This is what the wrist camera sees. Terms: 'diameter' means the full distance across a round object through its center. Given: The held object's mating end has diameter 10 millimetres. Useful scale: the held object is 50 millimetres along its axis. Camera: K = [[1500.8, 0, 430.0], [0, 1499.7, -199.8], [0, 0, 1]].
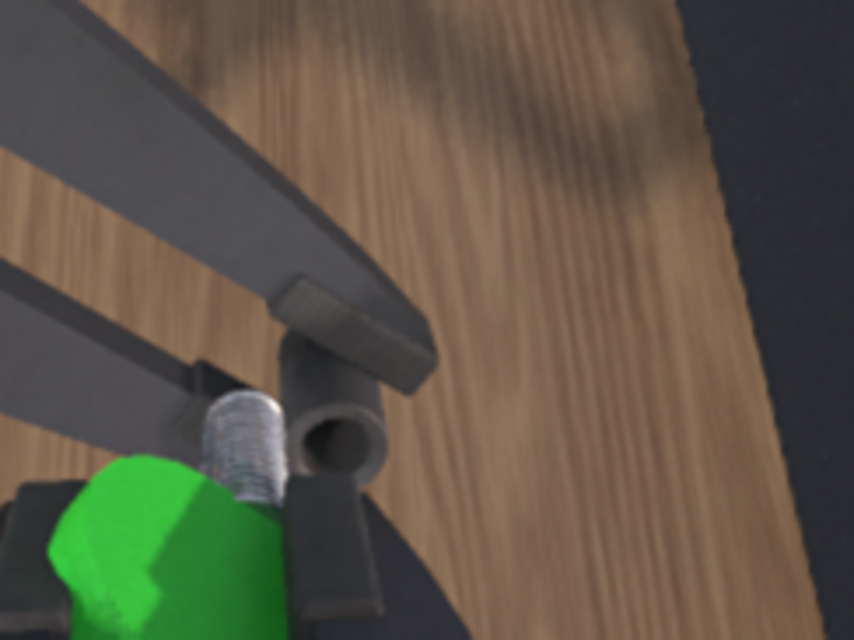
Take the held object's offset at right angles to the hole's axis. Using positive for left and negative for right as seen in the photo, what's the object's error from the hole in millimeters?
+12 mm
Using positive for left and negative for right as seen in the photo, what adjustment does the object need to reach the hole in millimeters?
-12 mm
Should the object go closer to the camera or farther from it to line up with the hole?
Farther
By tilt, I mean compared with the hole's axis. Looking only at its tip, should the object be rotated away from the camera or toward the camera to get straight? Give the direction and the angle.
Toward the camera, 3°
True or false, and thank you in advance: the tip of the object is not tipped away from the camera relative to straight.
False
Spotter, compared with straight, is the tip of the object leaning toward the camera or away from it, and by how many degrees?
Away from the camera, 3°
